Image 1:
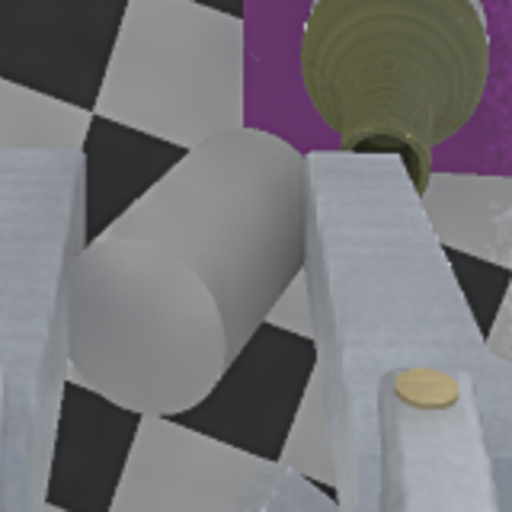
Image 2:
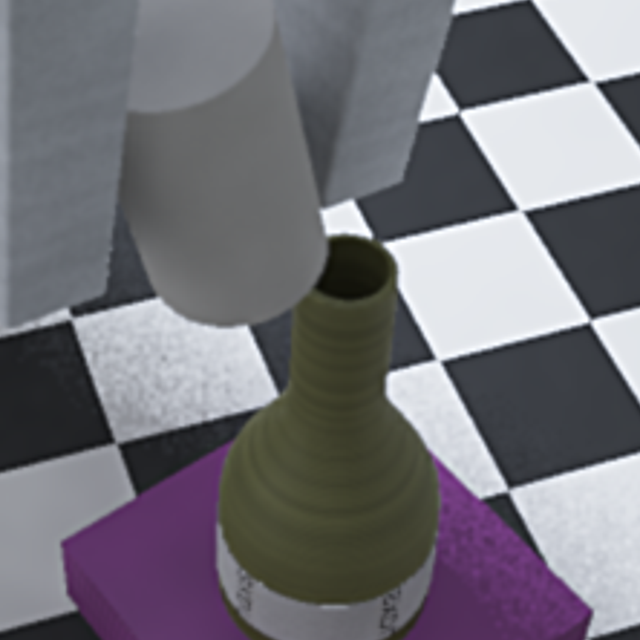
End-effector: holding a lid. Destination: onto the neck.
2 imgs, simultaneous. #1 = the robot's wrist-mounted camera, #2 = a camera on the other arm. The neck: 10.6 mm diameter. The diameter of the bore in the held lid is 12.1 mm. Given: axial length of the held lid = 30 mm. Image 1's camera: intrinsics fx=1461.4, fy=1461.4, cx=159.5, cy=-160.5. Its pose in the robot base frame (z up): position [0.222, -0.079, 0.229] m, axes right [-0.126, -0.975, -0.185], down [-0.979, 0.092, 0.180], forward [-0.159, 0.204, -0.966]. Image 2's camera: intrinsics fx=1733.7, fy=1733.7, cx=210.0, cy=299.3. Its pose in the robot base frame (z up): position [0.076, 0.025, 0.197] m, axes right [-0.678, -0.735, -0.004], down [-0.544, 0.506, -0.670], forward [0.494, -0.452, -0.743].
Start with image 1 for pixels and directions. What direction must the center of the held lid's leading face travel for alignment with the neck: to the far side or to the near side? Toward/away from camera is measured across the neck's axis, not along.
near side
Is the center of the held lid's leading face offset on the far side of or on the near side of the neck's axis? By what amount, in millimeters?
2 mm to the far side
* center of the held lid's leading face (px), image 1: [252, 201]
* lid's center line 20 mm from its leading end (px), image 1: [181, 279]
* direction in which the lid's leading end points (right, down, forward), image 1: [0.40, -0.16, 0.90]
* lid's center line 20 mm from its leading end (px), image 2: [194, 114]
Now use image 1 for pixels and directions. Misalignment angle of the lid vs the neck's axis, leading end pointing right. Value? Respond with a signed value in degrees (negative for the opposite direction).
13
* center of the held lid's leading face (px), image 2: [237, 253]
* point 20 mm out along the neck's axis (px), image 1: [376, 248]
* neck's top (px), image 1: [383, 170]
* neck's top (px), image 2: [347, 268]
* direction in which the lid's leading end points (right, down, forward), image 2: [0.19, 0.56, 0.80]
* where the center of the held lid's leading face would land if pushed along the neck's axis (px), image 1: [263, 162]
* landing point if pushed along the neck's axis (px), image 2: [236, 330]
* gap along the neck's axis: 11 mm
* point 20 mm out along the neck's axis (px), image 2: [359, 121]
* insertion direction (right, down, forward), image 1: [0.19, -0.18, 0.97]
